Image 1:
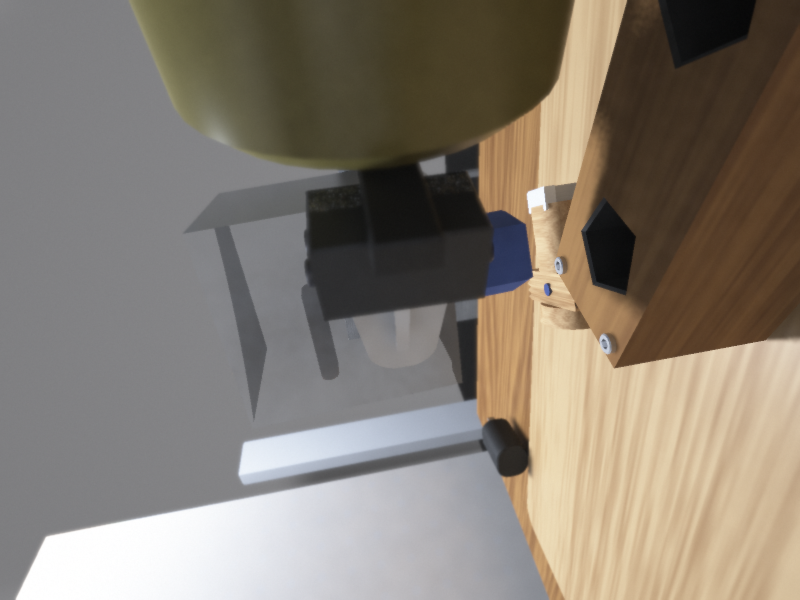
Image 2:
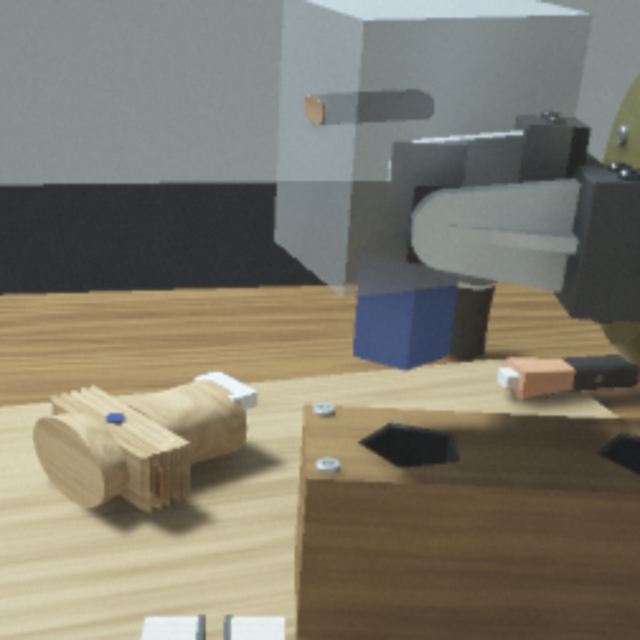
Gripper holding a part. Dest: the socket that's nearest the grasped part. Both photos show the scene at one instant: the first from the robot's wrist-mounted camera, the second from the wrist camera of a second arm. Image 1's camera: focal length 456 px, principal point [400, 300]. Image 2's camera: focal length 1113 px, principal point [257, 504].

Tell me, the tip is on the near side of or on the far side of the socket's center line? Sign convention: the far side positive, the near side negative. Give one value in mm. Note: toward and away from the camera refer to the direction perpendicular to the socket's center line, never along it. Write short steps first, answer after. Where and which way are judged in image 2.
Image 2: tip at [397, 351], socket at [411, 445]
Image 1: tip at [516, 250], socket at [606, 249]
Let g be the gap along the axis, d the offset away from image 2's camera, and s the offset to the right in image 2
s ≈ -6.4 mm
In image 2 it looks 24.1 mm out along the axis: 0.9 g + 0.43 d + 0.01 s = 24.1
In image 1 it looks -4.2 mm across the axis (down is positive): -0.81 d - 0.59 s = -4.2
Solving: g = 22.1 mm, d = 9.8 mm
Final answer: 9.8
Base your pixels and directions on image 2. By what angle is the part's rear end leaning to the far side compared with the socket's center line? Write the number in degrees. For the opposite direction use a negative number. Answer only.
-2
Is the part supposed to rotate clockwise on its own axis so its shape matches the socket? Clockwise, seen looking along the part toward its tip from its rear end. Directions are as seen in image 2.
Yes
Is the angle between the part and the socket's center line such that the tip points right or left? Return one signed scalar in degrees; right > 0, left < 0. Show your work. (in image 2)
Tip at [397, 351]
50 mm back along its center line: [417, 158]
If it were straight, that would be at [418, 156]
The difference has a component of 0.7 px left
At about 4.16 px/mm, that's 0.7 / 4.16 = 0.2 mm
Its rear end leans asin(0.2 / 50) = 0° that way
Final answer: 0
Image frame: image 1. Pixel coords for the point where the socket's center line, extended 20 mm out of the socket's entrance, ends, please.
[538, 260]
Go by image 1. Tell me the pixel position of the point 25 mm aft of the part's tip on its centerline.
[436, 265]
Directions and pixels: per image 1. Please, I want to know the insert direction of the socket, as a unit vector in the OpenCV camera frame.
[0.98, -0.16, 0.08]
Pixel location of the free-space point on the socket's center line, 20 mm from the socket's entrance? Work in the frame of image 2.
[420, 374]
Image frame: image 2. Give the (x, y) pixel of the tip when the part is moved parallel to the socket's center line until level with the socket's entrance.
[389, 427]
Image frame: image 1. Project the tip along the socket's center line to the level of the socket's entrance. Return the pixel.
[585, 239]
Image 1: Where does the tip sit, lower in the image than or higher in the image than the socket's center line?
Higher
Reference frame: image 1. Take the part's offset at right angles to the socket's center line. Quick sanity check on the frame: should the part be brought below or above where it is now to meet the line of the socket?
Below
